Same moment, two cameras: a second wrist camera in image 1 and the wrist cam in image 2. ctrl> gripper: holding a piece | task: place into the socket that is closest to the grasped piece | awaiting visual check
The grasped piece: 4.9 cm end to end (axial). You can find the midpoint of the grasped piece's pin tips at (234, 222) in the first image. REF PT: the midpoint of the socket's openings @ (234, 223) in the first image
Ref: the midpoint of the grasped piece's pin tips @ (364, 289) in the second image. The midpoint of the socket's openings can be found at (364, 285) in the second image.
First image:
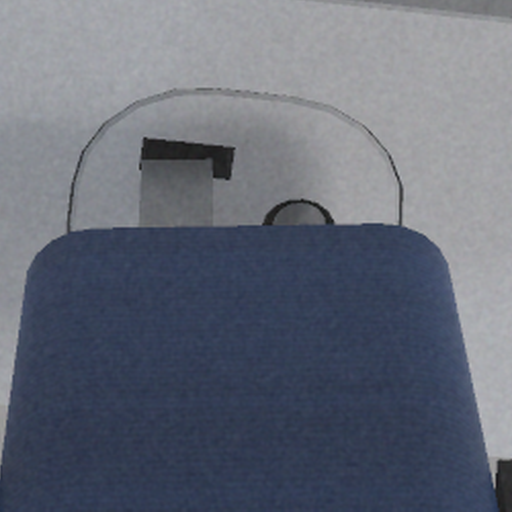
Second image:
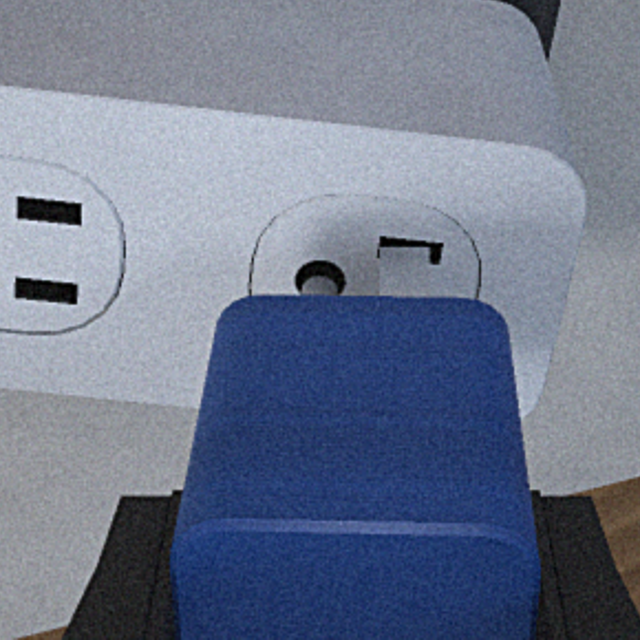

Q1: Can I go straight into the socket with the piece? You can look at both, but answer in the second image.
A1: Not yet. Twist the piece 7 degrees clockwise, as seen from its tail end. Then slide it straight in.
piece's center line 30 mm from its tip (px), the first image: (242, 468)
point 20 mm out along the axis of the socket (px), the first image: (234, 376)
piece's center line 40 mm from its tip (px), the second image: (356, 538)
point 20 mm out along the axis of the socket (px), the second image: (364, 394)
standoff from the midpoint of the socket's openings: 0.3 mm
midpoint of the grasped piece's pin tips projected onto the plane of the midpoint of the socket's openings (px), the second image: (364, 288)
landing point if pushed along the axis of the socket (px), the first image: (234, 220)
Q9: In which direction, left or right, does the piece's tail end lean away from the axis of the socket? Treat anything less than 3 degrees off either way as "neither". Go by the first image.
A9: neither
